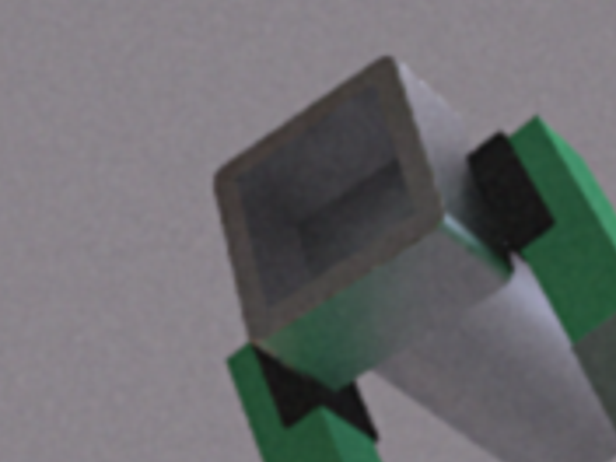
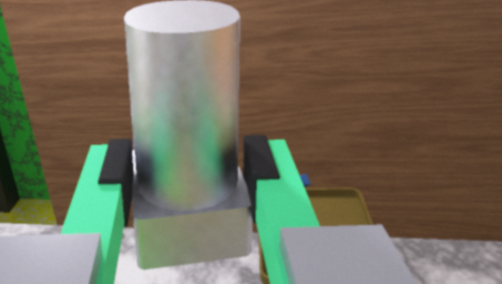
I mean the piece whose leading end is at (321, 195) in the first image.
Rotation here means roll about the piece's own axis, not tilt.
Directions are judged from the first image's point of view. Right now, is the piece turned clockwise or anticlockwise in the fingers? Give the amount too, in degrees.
clockwise, 7°
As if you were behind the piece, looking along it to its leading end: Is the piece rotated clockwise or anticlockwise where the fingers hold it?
anticlockwise
